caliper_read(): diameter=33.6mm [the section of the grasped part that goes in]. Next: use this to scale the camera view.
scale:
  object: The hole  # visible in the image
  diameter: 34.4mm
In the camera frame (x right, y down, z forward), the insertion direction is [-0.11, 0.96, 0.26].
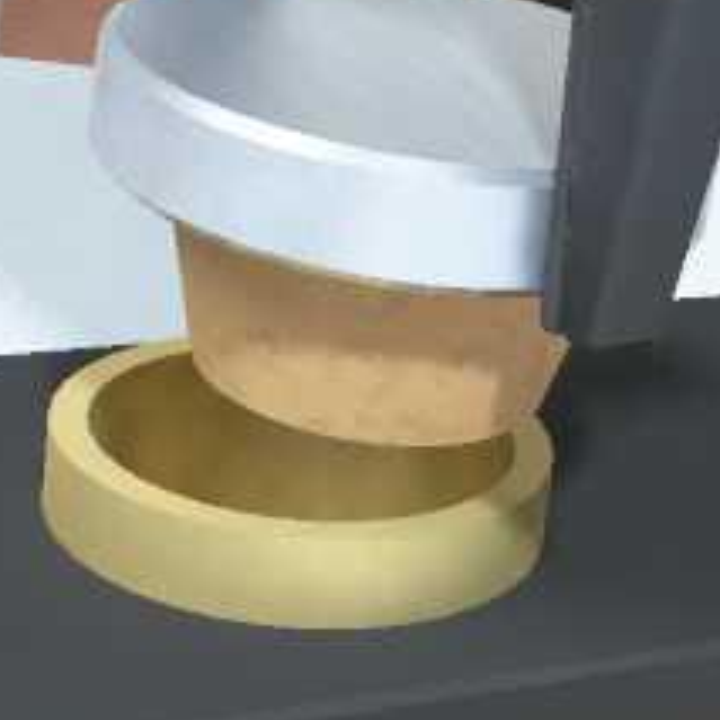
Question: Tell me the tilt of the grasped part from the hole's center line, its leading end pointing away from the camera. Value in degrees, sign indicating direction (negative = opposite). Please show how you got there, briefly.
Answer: If it were straight, the grasped part would be seen about 68° from end-on
It's seen about 66° from end-on
Its tail end leans 68 - 66 = 2° toward the camera, so its leading end points away from the camera
Final answer: +2

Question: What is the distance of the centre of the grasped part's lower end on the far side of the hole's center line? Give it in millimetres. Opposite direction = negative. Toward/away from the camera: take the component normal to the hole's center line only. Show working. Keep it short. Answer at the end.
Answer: Leading end at (367, 365), hole at (303, 427)
Gap along the axis ≈ 8.1 mm
Pushed straight in, it lands at (356, 462)
Its miss has a component of 29.9 px toward the camera
Scale that way ≈ 5.15 px/mm
Offset = 29.9 / 5.15 = 5.8 mm
Final answer: -5.8

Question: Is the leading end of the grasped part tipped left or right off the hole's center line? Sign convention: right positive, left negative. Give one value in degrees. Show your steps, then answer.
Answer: Leading end at (367, 365)
20 mm back along its center line: (407, 123)
If it were straight, that would be at (393, 119)
The difference has a component of 13.7 px right
At about 13.3 px/mm, that's 13.7 / 13.3 = 1.0 mm
Its tail end leans asin(1.0 / 20) = 3° that way, so its leading end points left
Final answer: -3
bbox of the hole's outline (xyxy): [87, 345, 514, 521]
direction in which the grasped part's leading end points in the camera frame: [-0.16, 0.94, 0.29]
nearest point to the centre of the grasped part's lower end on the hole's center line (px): (312, 332)
